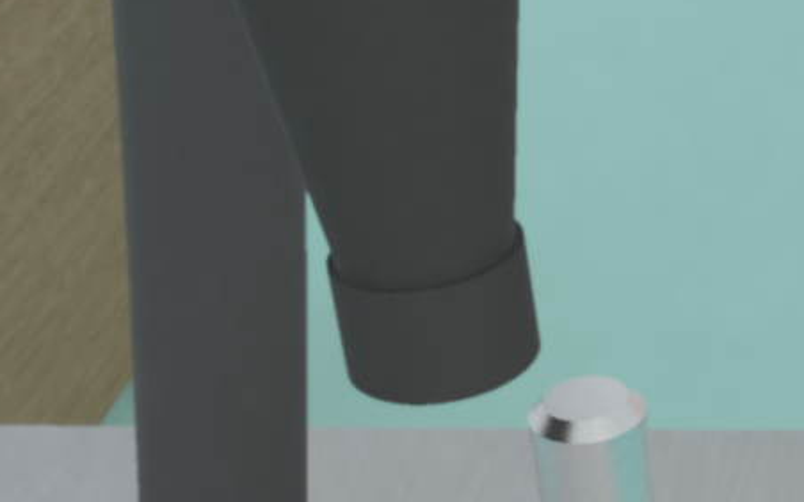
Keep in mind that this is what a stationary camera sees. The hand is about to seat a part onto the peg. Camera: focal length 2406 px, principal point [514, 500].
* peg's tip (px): [585, 398]
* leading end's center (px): [444, 358]
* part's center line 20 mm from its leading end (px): [417, 205]
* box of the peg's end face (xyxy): [542, 376, 628, 420]
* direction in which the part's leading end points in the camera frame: [0.14, 0.85, 0.50]
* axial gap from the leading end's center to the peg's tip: 9 mm
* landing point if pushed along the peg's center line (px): [455, 425]
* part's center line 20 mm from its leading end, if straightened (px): [418, 207]
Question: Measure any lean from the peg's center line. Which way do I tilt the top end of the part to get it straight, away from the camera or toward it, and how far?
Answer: Toward the camera, 2.1 degrees
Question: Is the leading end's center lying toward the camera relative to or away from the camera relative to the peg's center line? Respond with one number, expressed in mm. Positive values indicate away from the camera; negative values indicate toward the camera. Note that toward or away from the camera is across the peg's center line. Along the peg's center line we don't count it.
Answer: -2
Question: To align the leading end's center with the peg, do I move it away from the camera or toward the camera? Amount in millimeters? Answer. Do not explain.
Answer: 2 mm away
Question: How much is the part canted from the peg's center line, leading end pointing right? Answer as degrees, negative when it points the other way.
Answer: 0.4
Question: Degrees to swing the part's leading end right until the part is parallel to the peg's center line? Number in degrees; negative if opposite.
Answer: -0.4
